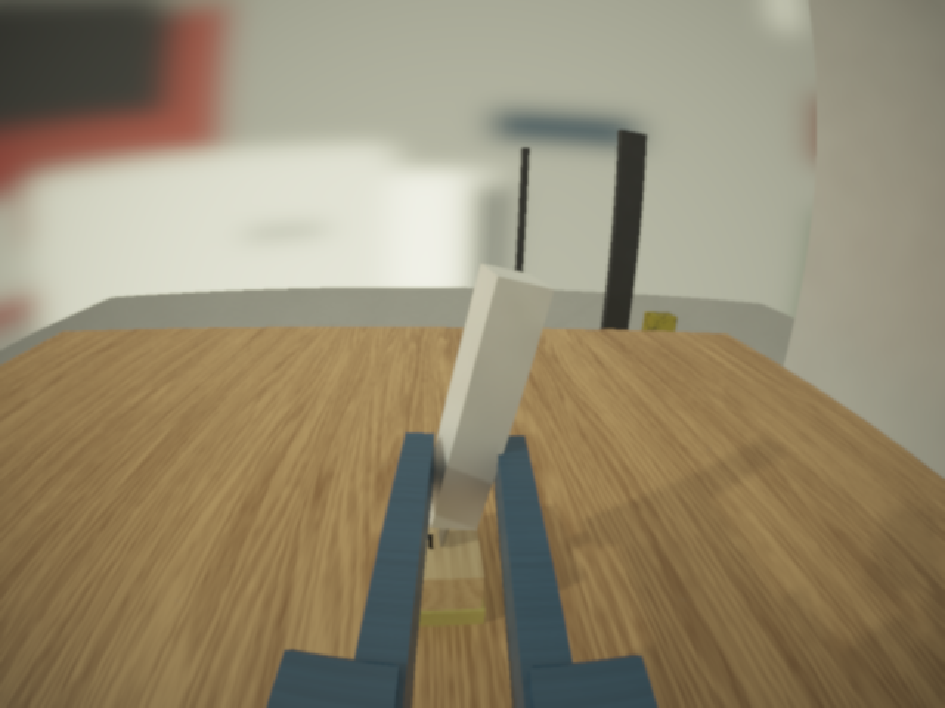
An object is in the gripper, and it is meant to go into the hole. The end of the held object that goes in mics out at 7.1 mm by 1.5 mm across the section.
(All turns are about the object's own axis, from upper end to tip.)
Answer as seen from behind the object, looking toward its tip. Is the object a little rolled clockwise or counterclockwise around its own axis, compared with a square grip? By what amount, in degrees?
counterclockwise, 11°
